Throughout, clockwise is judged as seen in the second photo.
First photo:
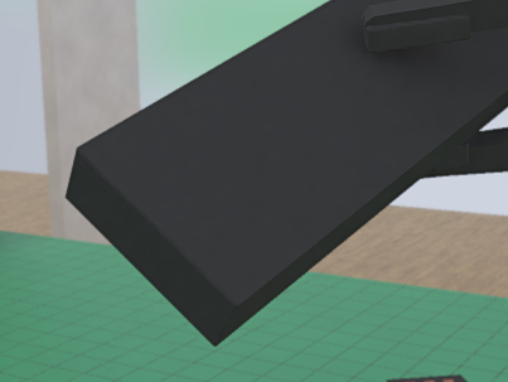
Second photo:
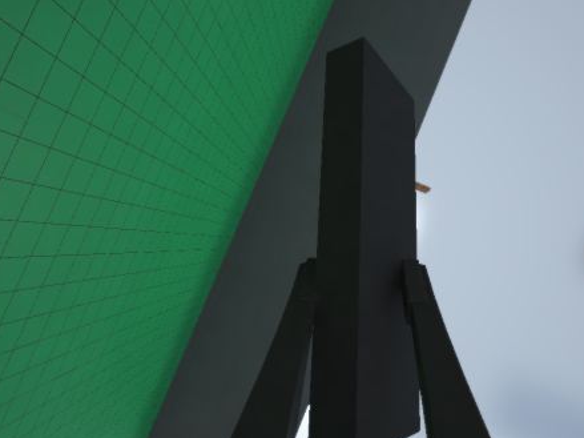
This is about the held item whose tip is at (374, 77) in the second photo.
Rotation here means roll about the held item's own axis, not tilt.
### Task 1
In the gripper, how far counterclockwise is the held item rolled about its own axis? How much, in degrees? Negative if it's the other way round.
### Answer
30

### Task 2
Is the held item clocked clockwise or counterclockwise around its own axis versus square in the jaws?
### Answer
counterclockwise

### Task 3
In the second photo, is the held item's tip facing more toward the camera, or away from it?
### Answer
away
